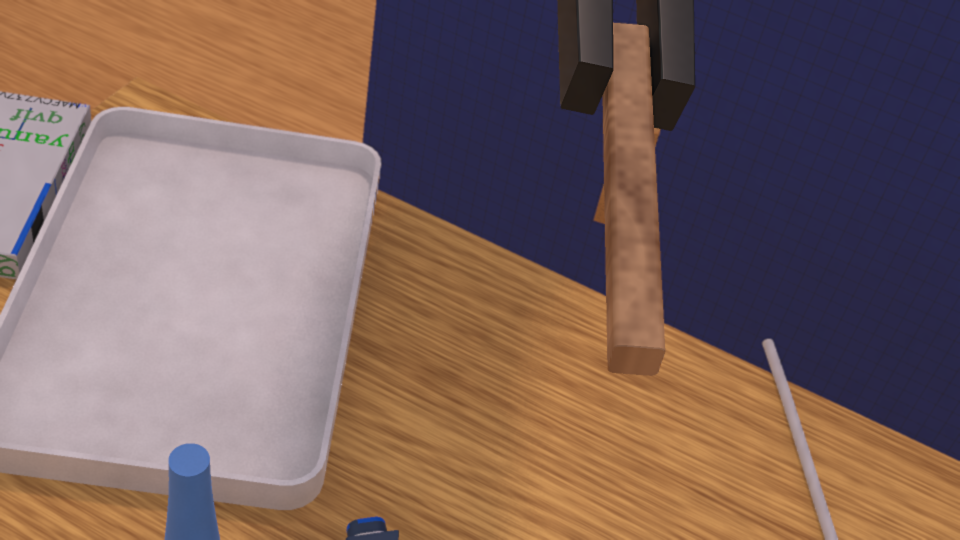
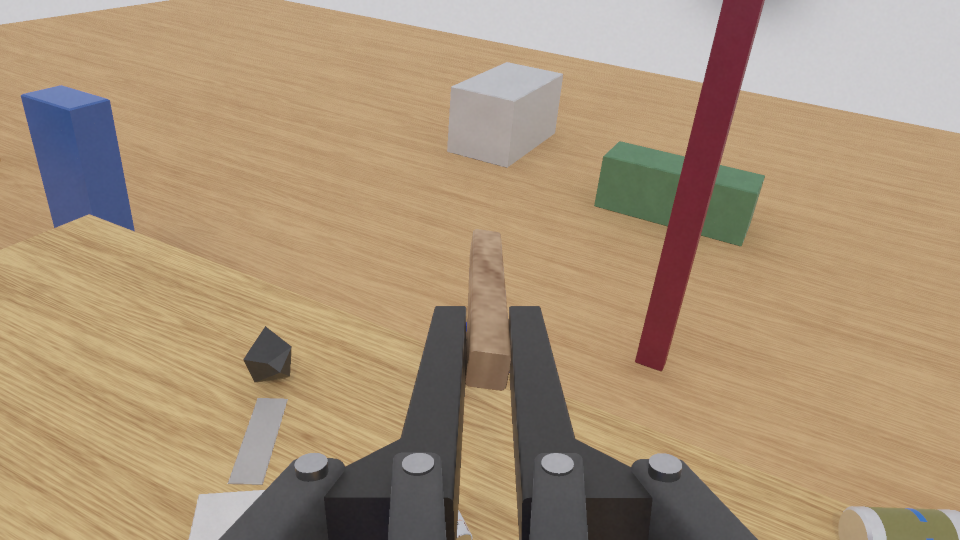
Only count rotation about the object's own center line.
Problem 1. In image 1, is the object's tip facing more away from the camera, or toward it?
toward
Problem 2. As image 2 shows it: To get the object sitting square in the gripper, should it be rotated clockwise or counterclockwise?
counterclockwise
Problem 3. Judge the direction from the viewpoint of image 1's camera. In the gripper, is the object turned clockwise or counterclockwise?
counterclockwise
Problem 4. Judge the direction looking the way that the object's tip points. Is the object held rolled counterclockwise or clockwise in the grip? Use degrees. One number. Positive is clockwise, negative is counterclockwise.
+9
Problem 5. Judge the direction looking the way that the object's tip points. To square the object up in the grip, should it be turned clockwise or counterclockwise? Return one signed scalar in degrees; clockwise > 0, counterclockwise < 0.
-9
